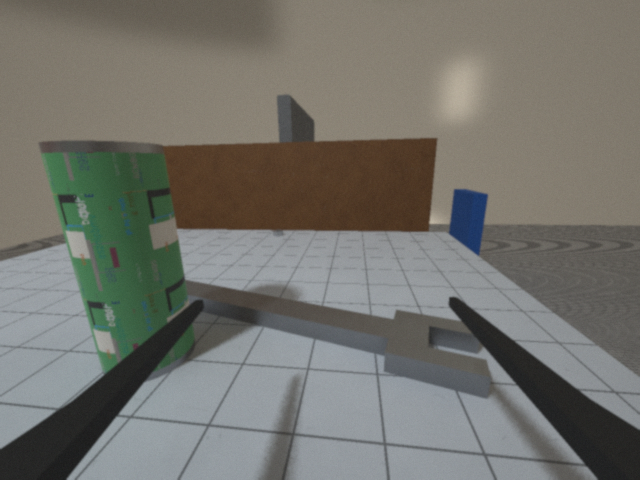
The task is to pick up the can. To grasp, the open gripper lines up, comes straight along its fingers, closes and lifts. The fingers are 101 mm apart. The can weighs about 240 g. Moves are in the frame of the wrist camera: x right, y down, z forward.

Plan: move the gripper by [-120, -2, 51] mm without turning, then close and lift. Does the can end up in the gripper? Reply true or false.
true

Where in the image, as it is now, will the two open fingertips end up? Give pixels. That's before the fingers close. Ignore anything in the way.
[42, 281] and [208, 278]

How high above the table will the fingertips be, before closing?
57 mm

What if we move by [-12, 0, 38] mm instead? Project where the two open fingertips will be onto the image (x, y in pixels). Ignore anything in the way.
[211, 287] and [393, 285]

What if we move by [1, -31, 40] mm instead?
[236, 232] and [416, 229]
